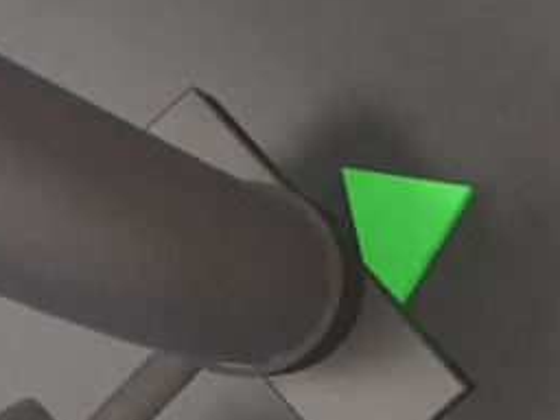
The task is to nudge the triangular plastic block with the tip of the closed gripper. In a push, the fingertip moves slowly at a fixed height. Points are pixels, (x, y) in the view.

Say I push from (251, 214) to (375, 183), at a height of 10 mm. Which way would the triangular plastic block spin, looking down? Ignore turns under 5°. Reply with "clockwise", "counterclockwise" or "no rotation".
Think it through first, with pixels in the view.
In the view, it goes mostly right.
The center of mass is at (399, 229).
The push's line passes above the center of mass.
Pushing right, above the center of mass, turns it clockwise.
Answer: clockwise
